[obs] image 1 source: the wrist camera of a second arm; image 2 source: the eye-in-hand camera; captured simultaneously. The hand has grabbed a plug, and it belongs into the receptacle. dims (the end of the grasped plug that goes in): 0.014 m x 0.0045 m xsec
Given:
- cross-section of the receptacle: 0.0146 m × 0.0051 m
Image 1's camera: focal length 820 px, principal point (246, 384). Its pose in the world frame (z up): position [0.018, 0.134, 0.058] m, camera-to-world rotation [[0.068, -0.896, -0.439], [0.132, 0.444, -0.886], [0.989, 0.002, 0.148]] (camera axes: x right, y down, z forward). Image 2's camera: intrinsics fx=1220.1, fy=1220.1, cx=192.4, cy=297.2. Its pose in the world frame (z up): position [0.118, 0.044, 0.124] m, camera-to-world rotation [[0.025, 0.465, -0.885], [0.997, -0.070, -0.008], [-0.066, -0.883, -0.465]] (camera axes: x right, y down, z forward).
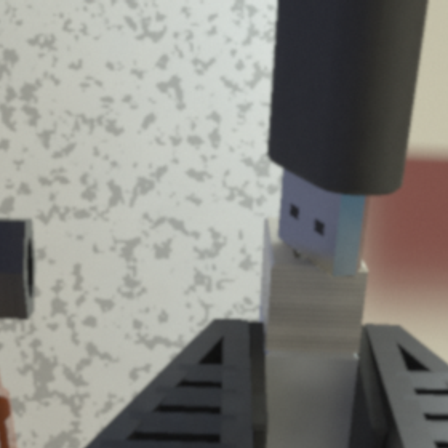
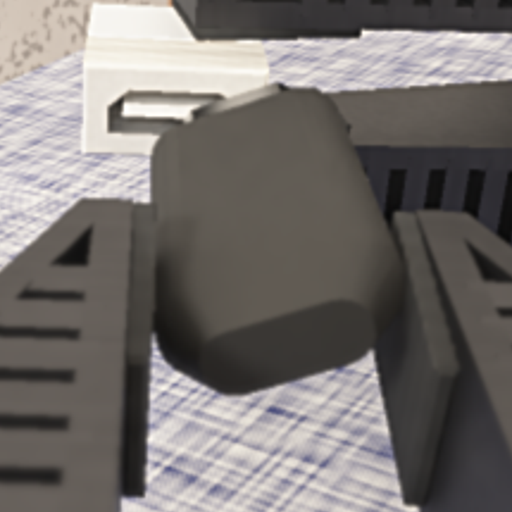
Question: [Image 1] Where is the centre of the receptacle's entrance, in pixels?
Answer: (311, 239)
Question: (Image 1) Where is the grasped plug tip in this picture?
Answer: (321, 256)
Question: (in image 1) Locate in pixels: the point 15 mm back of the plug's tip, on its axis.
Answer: (335, 114)
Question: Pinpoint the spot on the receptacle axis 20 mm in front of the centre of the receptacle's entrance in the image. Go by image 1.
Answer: (326, 58)
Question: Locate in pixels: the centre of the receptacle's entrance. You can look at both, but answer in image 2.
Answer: (174, 114)
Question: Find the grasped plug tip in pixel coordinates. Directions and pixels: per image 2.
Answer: (239, 113)
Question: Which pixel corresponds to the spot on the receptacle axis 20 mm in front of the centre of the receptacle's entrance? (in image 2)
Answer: (177, 188)
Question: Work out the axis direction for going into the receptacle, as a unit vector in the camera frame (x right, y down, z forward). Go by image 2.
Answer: [-0.03, -0.48, 0.87]
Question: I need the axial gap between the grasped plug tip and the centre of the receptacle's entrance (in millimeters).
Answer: 0.2
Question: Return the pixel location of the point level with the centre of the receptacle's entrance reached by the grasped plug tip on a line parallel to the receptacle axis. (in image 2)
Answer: (239, 112)
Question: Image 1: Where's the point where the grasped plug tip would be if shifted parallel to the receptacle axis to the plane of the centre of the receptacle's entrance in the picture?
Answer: (321, 258)
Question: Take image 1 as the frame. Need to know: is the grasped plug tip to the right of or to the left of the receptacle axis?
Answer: right
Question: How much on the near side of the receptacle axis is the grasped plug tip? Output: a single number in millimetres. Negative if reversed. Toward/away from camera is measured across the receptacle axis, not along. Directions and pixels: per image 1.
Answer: 7.0
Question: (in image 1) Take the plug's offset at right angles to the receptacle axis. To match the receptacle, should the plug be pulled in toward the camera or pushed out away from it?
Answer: Pushed out
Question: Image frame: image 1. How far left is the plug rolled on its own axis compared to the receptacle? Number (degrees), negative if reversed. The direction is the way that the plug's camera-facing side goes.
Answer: -21
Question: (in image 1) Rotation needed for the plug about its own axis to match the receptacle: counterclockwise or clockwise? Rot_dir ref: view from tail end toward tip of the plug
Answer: clockwise
